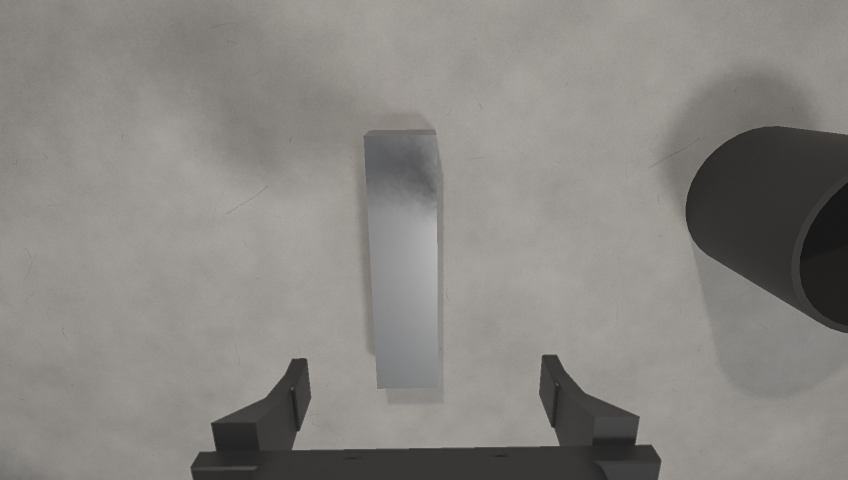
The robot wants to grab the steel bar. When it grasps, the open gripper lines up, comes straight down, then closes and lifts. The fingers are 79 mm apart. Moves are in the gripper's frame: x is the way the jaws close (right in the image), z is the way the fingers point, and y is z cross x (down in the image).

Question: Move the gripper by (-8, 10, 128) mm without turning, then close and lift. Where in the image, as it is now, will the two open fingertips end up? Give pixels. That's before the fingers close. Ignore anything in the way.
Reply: (345, 266) and (475, 264)

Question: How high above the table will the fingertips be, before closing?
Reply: 10 mm

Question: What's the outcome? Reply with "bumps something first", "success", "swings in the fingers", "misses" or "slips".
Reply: success

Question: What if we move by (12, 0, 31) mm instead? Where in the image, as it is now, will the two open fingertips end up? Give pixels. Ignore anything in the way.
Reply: (357, 332) and (552, 329)

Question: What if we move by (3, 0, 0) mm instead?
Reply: (317, 378) and (547, 374)

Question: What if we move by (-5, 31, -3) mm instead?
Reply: (303, 458) and (523, 454)

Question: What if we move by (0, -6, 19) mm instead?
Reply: (320, 335) and (529, 332)

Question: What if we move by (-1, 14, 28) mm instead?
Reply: (324, 367) and (518, 365)

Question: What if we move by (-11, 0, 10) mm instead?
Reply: (285, 361) and (502, 358)

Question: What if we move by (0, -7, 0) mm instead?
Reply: (307, 360) and (541, 356)
